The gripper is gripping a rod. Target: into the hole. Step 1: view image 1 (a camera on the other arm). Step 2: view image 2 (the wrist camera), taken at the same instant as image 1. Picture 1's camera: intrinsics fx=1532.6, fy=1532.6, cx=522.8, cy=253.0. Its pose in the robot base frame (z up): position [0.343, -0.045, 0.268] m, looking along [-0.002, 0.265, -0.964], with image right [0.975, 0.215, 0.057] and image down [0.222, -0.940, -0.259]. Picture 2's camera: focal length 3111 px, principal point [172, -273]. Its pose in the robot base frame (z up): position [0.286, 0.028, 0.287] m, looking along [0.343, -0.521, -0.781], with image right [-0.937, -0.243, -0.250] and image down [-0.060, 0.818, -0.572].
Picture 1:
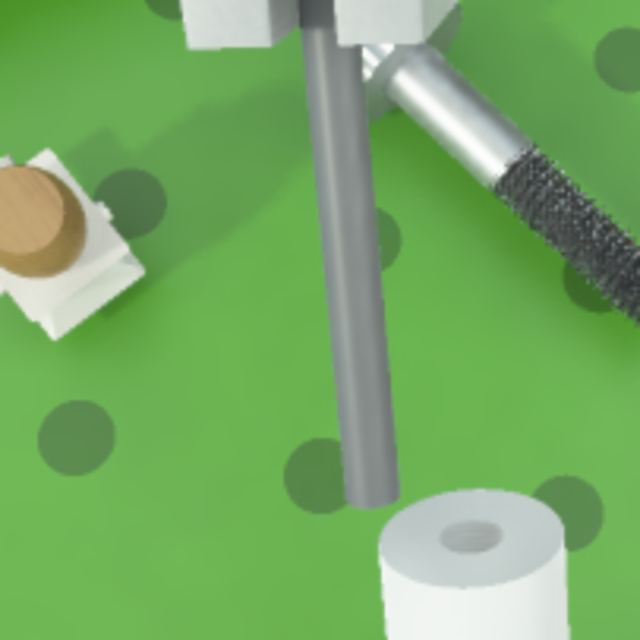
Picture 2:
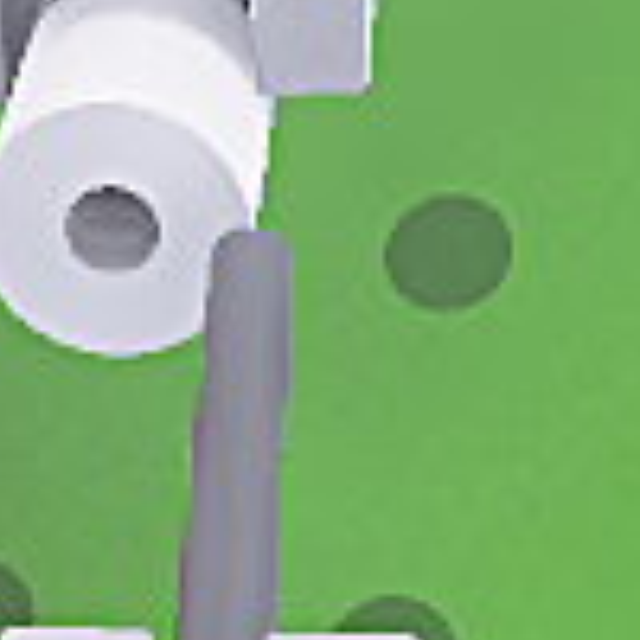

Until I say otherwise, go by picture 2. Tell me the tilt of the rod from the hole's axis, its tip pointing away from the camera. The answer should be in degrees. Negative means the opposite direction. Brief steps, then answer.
If it were straight, the rod would be seen about 28° from end-on
It's seen about 34° from end-on
Its back end leans 34 - 28 = 6° away from the camera, so its tip points towards the camera
Answer: -6
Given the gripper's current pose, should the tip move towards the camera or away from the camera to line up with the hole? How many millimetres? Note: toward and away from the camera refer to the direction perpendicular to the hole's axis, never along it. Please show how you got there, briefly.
Picture 2: tip at [251, 261], hole at [112, 230]
Picture 1: tip at [373, 497], hole at [471, 536]
Let g be the gap along the axis, d the offset away from picture 2's camera, and s the offset to the right in picture 2
s ≈ 7.4 mm
In picture 2 it looks -0.2 mm out along the axis: 0.47 g + 0.88 d - 0.04 s = -0.2
In picture 1 it looks 3.6 mm out along the axis: 0.85 g + 0.48 d + 0.2 s = 3.6
Solving: g = 3.5 mm, d = -1.8 mm
Answer: Away, 1.8 mm
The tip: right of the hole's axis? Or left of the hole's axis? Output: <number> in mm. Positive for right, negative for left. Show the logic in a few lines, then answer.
Tip at [251, 261], hole at [112, 230]
Gap along the axis ≈ 3.5 mm
Pushed straight in, it lands at [256, 230]
Its miss has a component of 141.6 px right
Scale that way ≈ 19.07 px/mm
Offset = 141.6 / 19.07 = 7.4 mm
Answer: +7.4
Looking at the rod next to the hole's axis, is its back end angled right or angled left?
Right
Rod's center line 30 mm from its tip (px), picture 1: [339, 123]
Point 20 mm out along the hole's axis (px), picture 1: [456, 304]
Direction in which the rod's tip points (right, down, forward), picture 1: [0.06, 0.97, 0.25]
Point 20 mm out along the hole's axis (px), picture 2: [62, 428]
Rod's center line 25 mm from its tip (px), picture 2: [226, 585]
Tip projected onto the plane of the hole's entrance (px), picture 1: [377, 535]
